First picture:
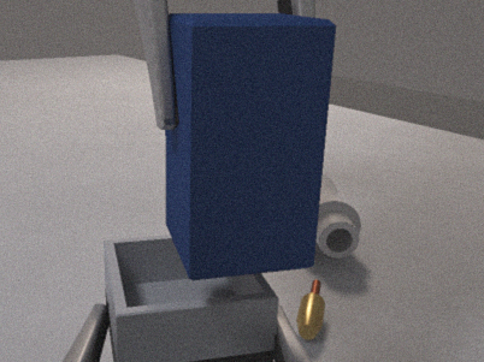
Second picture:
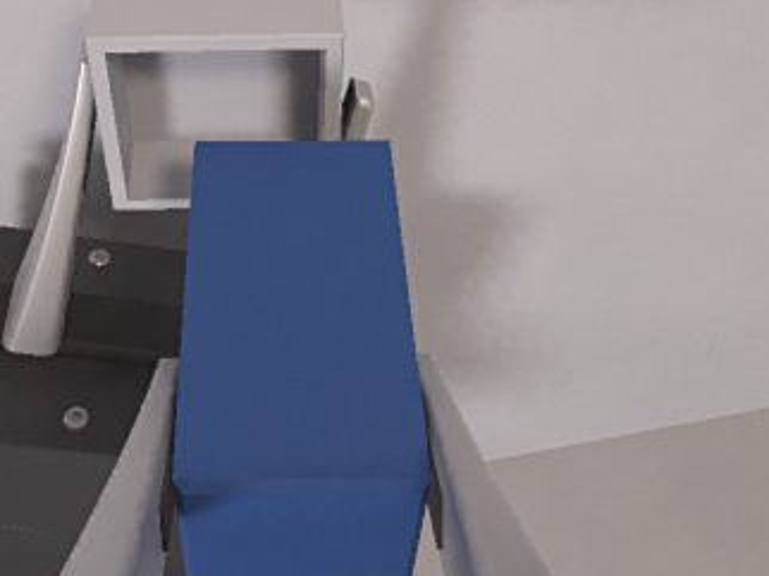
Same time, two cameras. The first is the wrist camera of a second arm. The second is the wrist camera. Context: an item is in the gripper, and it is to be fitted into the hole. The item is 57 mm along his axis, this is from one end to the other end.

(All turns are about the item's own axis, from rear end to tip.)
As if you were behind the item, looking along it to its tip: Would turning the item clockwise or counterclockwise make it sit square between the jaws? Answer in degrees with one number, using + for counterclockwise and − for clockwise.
1.4
